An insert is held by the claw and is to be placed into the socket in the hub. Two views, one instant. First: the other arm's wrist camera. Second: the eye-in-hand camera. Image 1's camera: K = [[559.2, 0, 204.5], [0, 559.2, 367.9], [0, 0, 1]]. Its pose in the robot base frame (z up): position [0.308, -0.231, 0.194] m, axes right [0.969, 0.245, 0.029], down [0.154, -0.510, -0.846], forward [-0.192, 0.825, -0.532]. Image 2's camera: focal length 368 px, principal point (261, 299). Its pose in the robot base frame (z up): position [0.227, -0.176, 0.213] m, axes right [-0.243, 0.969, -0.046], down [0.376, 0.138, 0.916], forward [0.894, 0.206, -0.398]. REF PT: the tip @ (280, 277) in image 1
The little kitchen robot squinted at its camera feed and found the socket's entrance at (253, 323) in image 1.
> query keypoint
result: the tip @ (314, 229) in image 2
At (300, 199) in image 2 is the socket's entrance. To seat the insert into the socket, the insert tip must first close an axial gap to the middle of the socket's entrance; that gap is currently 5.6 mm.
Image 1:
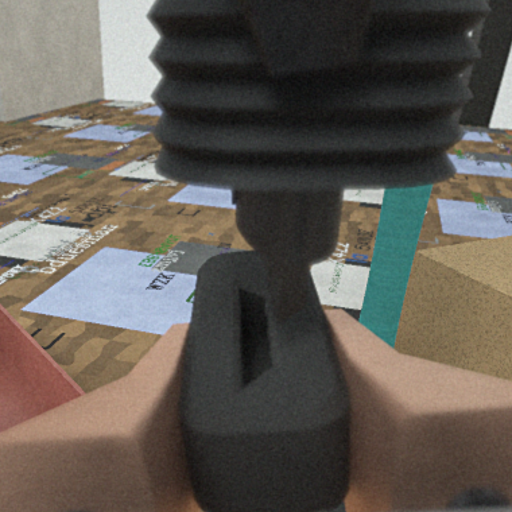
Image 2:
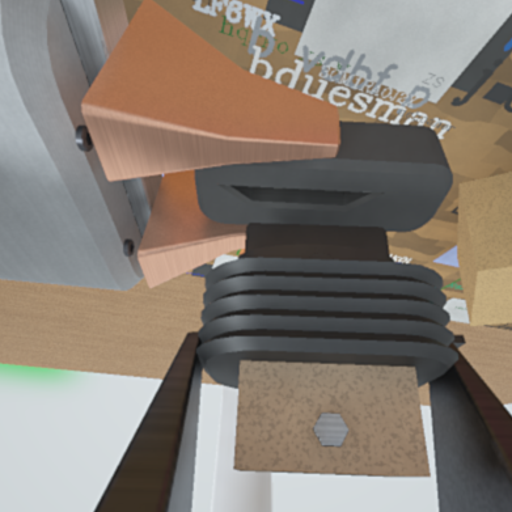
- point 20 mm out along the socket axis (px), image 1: (242, 197)
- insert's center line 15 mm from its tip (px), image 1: (286, 181)
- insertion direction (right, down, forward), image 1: [0.12, 0.85, 0.51]
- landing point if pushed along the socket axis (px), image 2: (313, 213)
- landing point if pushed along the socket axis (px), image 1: (281, 309)
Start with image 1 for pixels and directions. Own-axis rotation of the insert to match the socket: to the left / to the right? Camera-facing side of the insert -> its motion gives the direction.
left
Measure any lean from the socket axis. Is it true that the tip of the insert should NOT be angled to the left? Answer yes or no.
yes
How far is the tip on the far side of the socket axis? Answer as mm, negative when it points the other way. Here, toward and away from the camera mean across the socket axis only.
4.4
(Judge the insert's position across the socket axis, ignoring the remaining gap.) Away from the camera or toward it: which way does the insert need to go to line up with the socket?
toward
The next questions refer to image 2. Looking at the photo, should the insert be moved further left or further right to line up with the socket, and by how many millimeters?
Further left, 3.2 mm
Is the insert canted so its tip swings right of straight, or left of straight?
Right
